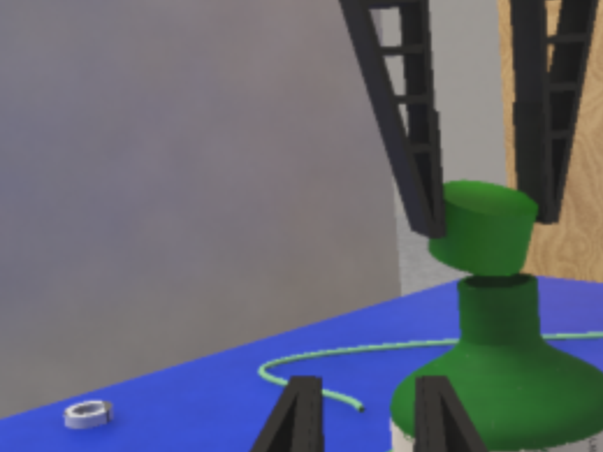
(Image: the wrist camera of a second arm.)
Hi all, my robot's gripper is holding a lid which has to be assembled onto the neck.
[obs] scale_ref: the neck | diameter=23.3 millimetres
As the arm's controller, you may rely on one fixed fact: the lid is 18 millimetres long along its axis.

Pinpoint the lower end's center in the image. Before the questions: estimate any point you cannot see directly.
x=475, y=255
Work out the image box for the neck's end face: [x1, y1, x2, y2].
[458, 271, 536, 288]
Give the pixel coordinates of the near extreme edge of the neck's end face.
x=498, y=288
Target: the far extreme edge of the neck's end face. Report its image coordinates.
x=496, y=271
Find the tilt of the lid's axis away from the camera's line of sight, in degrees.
68
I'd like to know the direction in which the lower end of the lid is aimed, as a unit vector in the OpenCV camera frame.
[-0.15, 0.91, 0.39]
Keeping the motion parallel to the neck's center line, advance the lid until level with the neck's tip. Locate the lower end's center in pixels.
x=477, y=282
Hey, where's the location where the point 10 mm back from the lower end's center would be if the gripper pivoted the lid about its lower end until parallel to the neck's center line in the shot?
x=473, y=221
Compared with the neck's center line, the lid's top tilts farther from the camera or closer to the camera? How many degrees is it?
11° closer
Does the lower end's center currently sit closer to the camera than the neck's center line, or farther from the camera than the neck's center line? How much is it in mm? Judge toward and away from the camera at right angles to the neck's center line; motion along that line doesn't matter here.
Hard to tell from this view: probably between 6.0 mm closer and 8.0 mm farther. I'd look again from closer, or from another side.
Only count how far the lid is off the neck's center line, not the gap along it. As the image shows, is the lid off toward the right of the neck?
No
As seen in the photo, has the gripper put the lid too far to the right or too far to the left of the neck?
It has put it too far to the left.
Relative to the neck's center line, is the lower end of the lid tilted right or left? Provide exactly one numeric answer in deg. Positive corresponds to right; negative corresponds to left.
-14
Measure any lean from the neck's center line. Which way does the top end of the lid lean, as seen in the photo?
Right
